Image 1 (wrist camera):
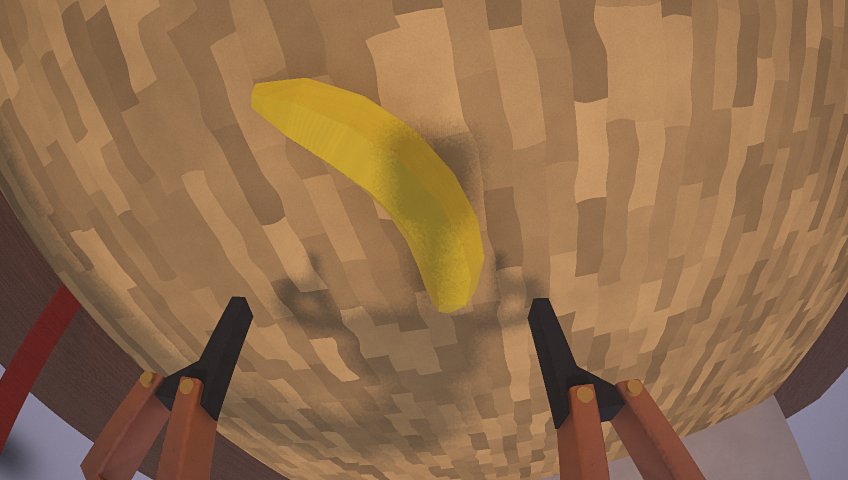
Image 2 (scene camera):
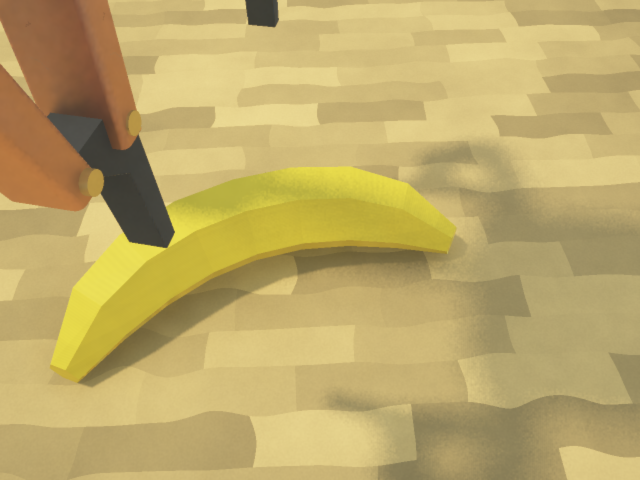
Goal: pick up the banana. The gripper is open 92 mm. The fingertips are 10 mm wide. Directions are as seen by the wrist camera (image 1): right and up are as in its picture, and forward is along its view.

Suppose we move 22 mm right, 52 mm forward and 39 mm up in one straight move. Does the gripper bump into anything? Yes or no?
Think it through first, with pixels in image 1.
Path of the gripper's tip: [385, 311] to [446, 202]
Height above the table: 79 mm to 15 mm
Nothing is in the way.
Answer: No

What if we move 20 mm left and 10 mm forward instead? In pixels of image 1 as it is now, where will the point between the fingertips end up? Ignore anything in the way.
[331, 304]

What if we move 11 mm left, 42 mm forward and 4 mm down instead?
[369, 302]

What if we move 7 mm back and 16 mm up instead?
[382, 261]

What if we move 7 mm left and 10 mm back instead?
[359, 317]

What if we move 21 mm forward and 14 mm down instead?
[392, 337]

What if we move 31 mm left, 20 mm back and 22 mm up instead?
[264, 241]

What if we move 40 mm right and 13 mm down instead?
[512, 348]

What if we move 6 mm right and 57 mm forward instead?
[411, 288]
